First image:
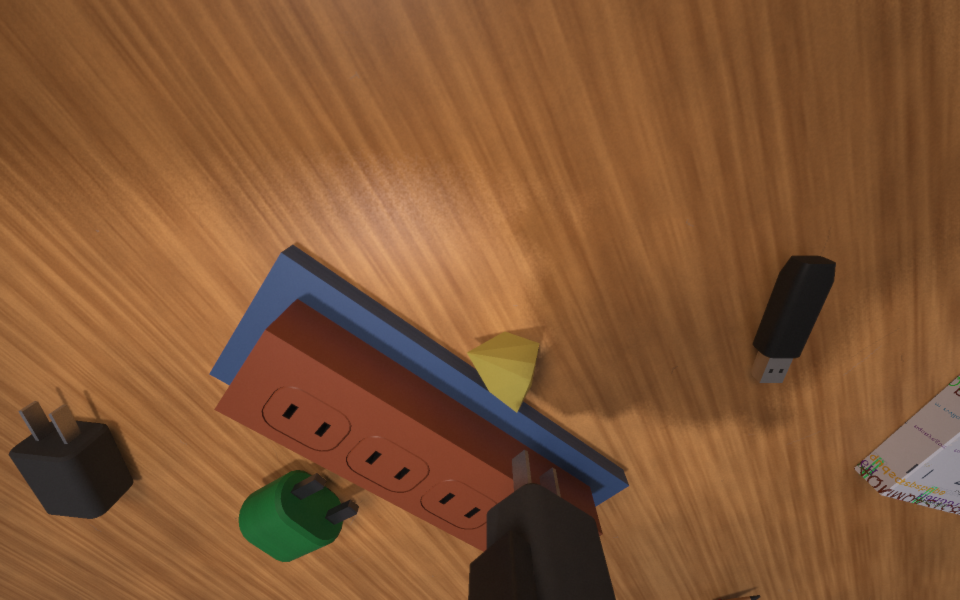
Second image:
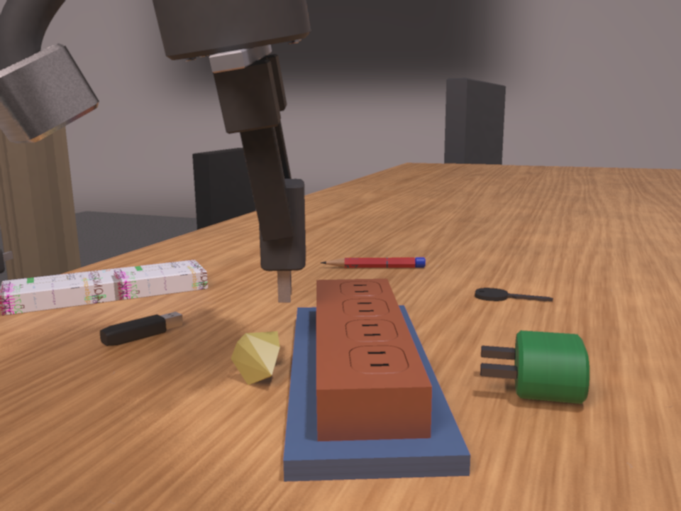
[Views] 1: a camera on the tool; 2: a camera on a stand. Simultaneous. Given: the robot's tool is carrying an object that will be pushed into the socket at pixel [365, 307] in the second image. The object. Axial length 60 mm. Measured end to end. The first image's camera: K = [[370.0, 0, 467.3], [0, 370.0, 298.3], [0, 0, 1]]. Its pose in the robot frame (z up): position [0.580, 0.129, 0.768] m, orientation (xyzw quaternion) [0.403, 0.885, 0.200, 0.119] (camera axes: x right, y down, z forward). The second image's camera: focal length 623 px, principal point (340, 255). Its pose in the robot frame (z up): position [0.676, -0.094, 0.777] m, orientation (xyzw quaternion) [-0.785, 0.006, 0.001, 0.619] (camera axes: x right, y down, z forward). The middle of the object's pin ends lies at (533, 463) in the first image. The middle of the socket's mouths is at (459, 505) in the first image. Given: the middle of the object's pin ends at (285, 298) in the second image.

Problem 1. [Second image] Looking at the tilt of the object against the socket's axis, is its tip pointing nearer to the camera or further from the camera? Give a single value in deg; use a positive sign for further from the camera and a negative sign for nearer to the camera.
0
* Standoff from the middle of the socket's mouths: 5 mm
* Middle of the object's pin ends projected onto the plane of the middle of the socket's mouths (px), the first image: (532, 450)
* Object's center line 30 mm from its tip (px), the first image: (545, 559)
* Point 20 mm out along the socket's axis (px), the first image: (455, 560)
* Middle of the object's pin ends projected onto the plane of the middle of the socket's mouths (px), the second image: (285, 308)

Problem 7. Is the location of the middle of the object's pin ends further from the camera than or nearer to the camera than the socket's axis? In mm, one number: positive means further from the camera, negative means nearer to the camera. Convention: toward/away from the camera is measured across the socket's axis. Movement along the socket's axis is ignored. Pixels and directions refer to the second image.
0
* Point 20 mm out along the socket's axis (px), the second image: (365, 269)
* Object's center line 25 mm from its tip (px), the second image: (283, 251)
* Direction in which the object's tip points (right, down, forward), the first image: [0.05, -0.45, 0.89]
